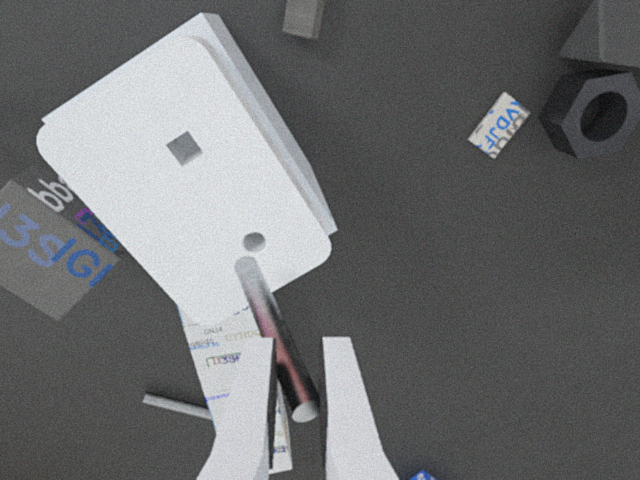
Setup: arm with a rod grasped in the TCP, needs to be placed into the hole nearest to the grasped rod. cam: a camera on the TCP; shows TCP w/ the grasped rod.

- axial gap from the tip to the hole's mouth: 0.93 cm
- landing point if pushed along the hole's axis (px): (245, 247)
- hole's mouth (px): (254, 243)
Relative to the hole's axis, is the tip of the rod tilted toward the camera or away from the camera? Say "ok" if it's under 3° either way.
toward
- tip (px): (245, 265)
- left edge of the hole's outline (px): (243, 243)
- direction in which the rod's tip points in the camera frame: [-0.38, -0.56, 0.74]
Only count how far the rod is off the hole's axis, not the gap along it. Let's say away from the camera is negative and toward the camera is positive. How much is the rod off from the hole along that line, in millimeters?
-1.2 mm
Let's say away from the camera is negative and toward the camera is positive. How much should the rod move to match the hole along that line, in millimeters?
+1.2 mm
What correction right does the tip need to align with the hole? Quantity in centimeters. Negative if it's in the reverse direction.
0.23
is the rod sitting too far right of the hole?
no
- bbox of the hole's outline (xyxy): [243, 232, 266, 253]
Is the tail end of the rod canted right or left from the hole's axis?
right
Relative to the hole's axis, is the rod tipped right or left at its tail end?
right
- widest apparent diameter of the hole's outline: 23 px
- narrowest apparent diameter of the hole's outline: 21 px
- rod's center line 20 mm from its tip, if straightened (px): (245, 314)
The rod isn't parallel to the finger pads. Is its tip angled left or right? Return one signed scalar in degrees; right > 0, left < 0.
-20
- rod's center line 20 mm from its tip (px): (270, 324)
